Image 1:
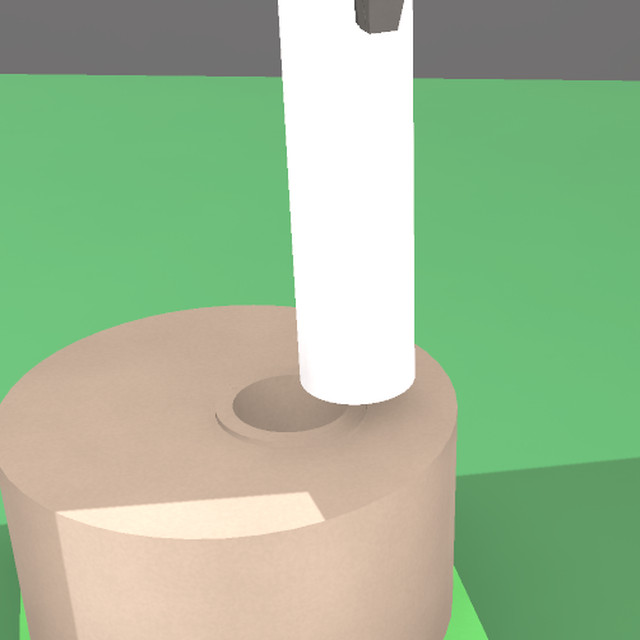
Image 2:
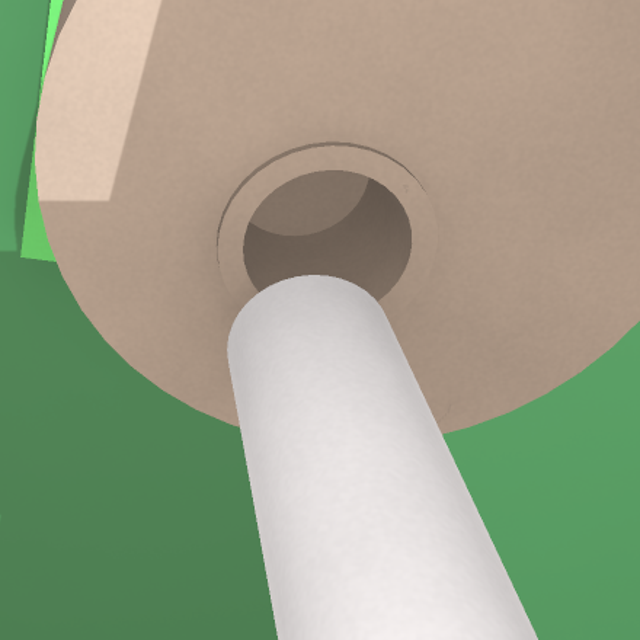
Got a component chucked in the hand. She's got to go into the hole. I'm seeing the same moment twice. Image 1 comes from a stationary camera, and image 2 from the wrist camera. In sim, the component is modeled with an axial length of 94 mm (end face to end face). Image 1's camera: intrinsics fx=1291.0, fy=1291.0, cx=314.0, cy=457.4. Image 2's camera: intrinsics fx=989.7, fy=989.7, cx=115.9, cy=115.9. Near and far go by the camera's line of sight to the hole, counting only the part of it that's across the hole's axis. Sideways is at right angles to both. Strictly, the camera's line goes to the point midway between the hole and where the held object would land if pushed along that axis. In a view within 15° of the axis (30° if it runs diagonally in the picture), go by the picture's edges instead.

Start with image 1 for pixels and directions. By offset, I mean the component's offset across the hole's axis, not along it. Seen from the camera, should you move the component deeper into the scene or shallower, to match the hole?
Shallower
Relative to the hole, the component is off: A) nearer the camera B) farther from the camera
B
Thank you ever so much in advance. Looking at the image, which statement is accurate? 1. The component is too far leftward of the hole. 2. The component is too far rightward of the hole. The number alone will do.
2
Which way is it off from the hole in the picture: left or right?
Right
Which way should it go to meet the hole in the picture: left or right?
Left
